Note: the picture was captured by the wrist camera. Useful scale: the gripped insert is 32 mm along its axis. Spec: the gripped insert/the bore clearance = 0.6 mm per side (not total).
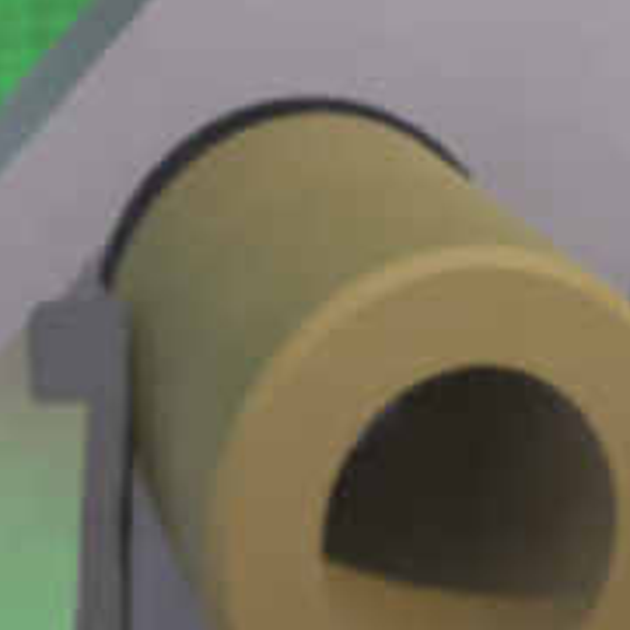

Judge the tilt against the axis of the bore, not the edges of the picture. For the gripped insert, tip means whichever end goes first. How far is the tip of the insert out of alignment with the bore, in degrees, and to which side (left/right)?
10 degrees, left
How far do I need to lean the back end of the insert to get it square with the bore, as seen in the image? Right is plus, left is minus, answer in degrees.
-10°
